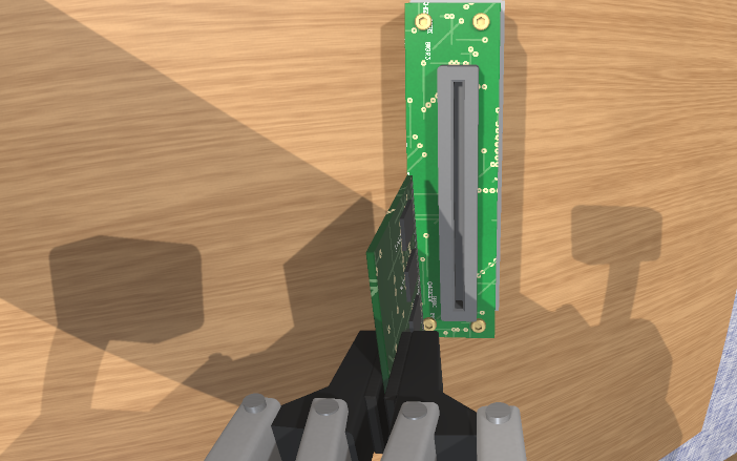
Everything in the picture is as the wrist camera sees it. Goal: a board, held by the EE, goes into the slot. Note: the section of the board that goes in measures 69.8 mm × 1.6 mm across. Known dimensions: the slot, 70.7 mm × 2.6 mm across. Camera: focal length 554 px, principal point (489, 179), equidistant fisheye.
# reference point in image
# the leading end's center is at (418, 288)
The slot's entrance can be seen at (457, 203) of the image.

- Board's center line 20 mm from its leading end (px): (409, 322)
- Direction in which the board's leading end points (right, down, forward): [0.00, -0.28, 0.96]
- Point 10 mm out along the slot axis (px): (455, 215)
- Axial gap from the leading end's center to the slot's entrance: 6.8 mm
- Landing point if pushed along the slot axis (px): (420, 278)
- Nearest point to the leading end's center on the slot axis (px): (456, 211)

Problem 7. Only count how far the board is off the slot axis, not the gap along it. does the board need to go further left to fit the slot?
no

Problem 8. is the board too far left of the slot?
yes

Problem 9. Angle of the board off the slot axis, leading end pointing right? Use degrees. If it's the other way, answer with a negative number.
0

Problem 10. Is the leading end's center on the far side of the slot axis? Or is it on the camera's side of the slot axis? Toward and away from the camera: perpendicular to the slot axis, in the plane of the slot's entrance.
Far side

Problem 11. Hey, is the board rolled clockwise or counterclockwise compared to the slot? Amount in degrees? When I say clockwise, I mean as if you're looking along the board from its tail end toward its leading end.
Counterclockwise, 2°
